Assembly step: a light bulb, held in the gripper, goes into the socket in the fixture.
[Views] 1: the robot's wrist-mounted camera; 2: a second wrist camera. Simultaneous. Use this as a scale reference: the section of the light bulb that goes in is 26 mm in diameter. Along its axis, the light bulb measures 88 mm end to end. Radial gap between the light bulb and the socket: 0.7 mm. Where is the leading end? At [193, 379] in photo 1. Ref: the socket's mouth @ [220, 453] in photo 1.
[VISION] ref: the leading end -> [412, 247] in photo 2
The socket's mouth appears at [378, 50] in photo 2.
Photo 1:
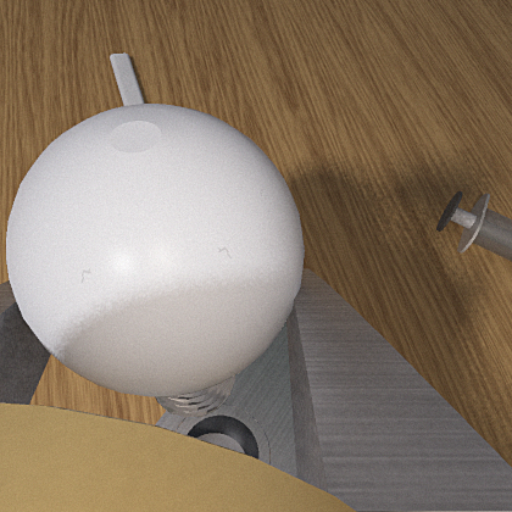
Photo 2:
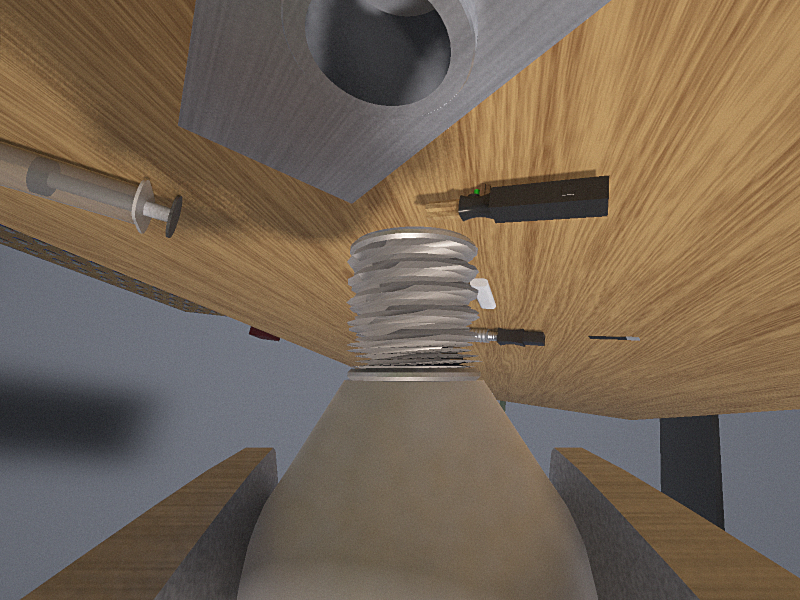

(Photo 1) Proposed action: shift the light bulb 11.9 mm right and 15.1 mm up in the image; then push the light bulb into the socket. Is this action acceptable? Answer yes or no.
No. That move goes the wrong way. Swing the light bulb's tail end 9° right and 5° down in the image, pivoting on its leading end. Move the light bulb 11.9 mm right and 15.1 mm down in the image. Then slide it straight in.
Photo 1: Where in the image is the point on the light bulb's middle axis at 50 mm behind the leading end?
[170, 281]
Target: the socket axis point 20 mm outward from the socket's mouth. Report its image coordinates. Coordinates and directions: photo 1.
[226, 440]
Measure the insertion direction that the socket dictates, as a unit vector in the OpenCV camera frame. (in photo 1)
[-0.16, 0.50, 0.85]
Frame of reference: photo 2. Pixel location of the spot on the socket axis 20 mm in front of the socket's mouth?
[357, 141]
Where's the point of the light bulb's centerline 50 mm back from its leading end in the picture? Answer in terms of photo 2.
[414, 517]
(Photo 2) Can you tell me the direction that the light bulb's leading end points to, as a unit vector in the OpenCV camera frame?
[0.00, -0.98, 0.18]
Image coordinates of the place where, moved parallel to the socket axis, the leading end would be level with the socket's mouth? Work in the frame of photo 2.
[434, 117]
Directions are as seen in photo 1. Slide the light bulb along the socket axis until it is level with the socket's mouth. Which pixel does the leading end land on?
[189, 409]
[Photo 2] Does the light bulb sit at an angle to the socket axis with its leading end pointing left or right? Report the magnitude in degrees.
left, 10°
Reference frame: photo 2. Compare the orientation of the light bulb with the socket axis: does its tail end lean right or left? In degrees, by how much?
right, 10°
